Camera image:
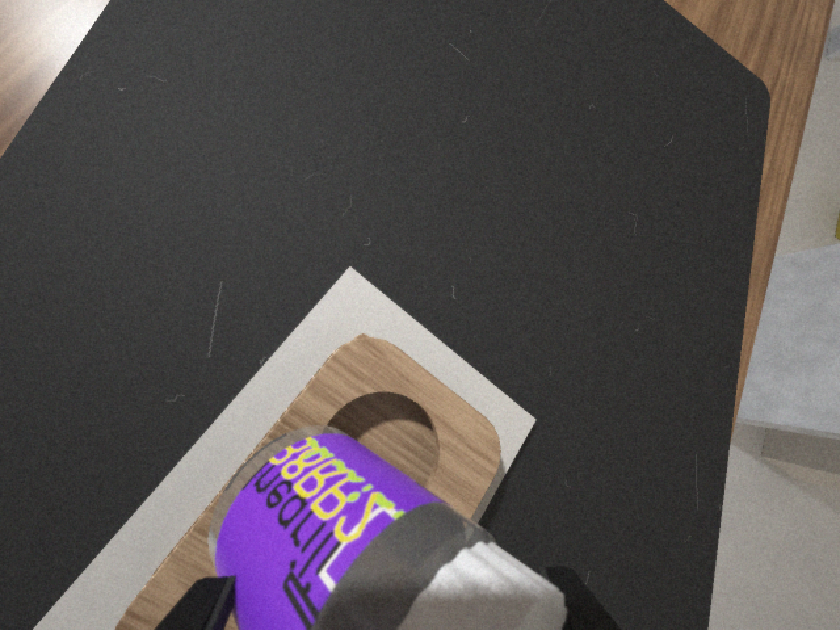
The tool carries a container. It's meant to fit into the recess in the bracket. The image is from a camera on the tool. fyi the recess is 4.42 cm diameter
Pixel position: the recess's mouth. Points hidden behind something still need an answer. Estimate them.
(380, 455)
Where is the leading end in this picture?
(294, 497)
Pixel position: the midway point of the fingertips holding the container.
(391, 578)
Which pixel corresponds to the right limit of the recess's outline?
(438, 437)
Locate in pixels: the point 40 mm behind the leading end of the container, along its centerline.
(382, 602)
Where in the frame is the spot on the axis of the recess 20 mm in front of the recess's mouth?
(393, 477)
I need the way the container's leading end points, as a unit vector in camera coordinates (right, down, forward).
[-0.70, -0.12, 0.70]
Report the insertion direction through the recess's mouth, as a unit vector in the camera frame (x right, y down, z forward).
[-0.29, 0.11, 0.95]
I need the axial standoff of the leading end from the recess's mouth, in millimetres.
14 mm
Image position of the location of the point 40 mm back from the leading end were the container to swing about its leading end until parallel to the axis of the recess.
(276, 602)
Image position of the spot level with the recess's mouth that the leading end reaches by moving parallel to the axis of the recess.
(297, 479)
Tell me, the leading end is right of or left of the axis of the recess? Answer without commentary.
left
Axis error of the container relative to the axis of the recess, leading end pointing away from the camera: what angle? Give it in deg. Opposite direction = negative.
-19
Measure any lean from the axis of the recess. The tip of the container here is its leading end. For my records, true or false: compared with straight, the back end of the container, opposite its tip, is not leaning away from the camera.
False
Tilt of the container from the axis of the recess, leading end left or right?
left
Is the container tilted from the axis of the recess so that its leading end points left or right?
left
